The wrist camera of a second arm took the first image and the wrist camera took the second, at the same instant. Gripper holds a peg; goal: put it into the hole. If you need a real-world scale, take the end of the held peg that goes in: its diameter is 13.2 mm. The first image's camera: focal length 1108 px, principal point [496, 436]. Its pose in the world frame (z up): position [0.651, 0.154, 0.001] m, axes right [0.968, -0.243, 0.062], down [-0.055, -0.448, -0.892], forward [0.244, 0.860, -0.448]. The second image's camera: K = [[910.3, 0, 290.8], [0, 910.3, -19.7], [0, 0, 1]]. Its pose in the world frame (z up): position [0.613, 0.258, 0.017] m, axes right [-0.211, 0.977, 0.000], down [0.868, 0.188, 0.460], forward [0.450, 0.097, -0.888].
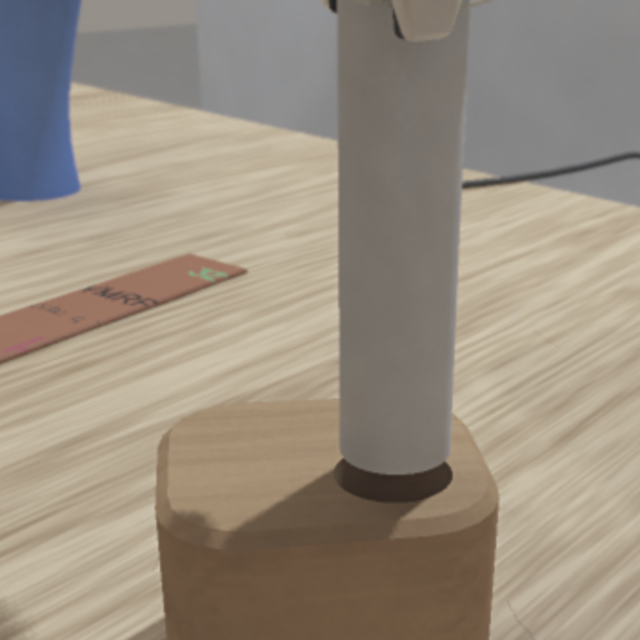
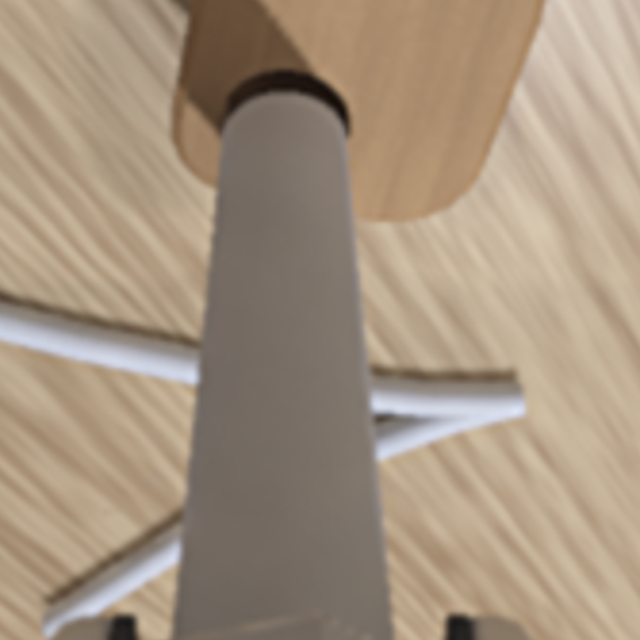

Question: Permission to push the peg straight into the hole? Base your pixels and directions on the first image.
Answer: Yes. It's lined up and straight, so slide it straight in.
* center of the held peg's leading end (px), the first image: [395, 448]
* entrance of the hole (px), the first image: [393, 472]
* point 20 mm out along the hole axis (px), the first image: [397, 317]
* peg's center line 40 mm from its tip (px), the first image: [401, 103]
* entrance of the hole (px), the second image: [284, 125]
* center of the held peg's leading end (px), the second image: [283, 145]
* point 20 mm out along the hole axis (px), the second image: [283, 261]
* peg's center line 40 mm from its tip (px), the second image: [283, 522]
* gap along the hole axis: 3.4 mm
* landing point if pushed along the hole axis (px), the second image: [284, 126]
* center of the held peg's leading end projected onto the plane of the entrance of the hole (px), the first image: [394, 473]
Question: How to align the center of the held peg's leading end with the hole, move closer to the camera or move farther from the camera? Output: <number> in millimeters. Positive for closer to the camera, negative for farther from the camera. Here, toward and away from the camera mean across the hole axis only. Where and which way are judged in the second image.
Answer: 0.1
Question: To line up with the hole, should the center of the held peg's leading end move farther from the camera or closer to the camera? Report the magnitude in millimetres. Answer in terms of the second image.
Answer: closer, 0.1 mm
